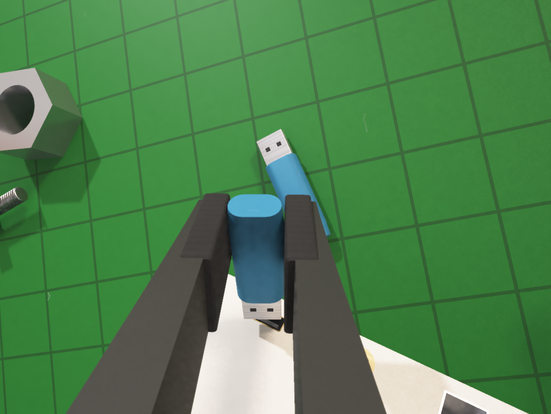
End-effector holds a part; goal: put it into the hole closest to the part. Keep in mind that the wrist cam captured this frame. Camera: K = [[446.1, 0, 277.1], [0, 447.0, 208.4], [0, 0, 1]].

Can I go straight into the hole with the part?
Not yet. Tilt the part's back end 3.5° toward the viewer, pivoting on its tip. Turn it 26.6° clockwise, as seen from its back end. Move the part 1.2 mm to the right and 2.0 mm away from the viewer. Then guide it straight in.
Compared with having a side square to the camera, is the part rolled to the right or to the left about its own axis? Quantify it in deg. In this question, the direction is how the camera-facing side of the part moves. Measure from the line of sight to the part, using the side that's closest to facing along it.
6.0° left
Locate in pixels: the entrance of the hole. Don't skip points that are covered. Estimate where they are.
(266, 317)
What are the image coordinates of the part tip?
(262, 313)
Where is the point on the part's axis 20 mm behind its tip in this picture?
(259, 276)
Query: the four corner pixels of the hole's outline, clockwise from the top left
(253, 304), (285, 319), (279, 331), (246, 315)
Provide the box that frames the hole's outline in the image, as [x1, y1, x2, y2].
[246, 304, 285, 331]
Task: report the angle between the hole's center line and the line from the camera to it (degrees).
27.6
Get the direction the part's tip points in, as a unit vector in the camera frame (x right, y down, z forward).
[0.02, 0.70, 0.71]
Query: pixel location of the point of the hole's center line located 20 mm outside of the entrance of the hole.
(265, 285)
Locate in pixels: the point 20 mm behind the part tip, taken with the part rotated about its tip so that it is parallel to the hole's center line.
(261, 279)
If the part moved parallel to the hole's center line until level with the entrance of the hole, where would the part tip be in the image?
(263, 322)
